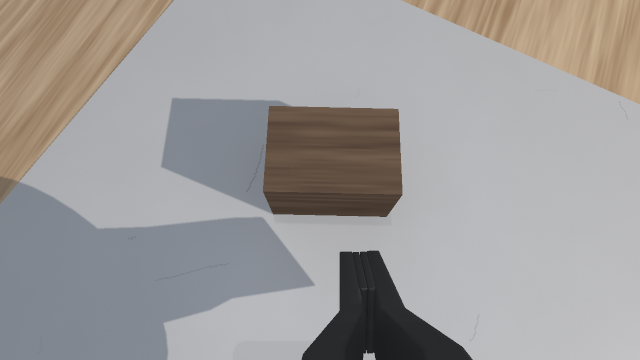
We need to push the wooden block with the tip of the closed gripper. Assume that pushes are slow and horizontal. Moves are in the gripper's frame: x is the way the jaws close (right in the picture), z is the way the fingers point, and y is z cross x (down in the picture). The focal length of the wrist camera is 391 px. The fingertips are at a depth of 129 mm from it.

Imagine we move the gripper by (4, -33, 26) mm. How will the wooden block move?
It slides, and turns counterclockwise by about 35° (seen from above).

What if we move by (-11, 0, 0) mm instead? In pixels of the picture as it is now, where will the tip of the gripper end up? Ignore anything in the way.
(324, 282)

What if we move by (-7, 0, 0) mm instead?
(336, 281)

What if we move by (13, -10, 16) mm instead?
(391, 231)

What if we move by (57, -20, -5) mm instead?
(549, 228)
